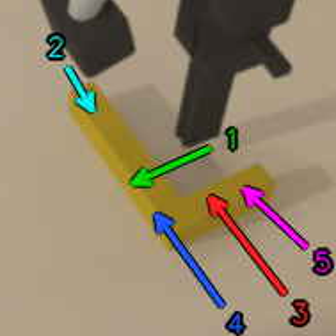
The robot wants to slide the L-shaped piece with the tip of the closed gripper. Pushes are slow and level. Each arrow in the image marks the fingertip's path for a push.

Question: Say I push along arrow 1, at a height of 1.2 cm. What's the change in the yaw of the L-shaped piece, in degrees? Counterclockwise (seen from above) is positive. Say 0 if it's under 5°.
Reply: 0
